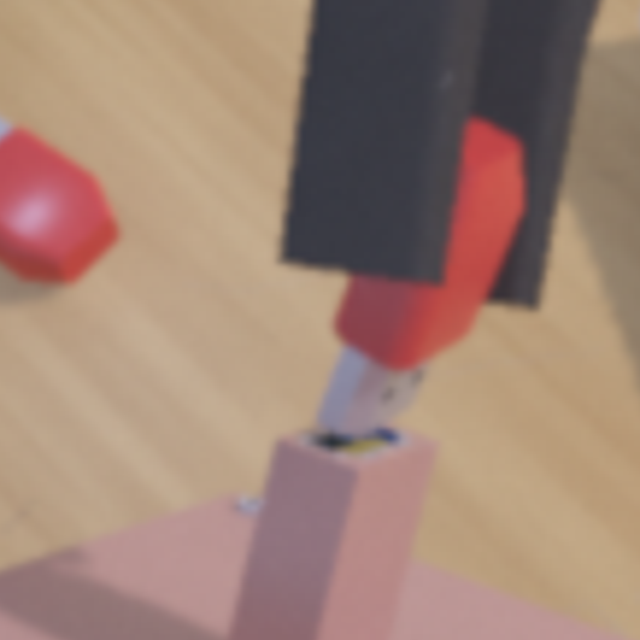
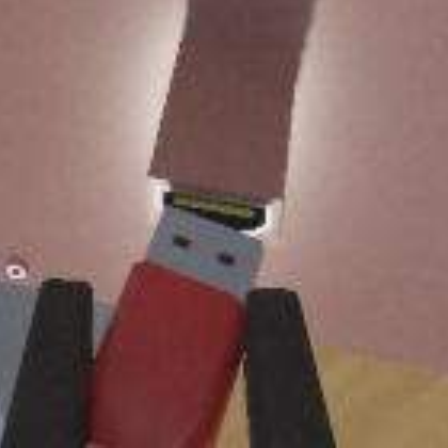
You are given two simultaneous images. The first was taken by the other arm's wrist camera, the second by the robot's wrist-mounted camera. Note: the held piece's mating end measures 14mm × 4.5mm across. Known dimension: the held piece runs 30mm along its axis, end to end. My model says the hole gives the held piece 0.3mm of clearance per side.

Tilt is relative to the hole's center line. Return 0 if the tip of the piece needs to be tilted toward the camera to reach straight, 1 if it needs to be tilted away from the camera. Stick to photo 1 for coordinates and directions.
0
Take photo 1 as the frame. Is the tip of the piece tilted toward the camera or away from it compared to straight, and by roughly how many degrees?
Away from the camera, 15°
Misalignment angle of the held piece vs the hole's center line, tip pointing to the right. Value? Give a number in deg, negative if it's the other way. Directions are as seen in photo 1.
-6
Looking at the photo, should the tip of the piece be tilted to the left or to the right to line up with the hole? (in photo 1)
To the right.
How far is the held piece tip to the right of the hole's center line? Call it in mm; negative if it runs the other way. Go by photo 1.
0.2
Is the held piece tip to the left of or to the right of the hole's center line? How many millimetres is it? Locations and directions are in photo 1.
Right, 0.2 mm
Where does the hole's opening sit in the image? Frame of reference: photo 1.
(359, 439)
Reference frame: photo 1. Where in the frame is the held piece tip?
(369, 411)
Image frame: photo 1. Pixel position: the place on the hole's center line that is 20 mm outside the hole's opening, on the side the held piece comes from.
(410, 238)
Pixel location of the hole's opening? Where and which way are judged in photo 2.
(212, 212)
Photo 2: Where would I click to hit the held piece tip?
(215, 229)
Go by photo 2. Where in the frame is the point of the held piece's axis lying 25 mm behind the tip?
(145, 426)
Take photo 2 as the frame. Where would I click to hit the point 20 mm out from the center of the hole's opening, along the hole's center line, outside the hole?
(189, 351)
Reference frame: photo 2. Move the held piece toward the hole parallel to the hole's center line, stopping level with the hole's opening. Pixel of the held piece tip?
(217, 212)
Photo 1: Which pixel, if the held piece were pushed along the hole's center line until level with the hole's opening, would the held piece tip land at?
(362, 438)
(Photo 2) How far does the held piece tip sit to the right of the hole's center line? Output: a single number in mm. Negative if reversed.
0.7
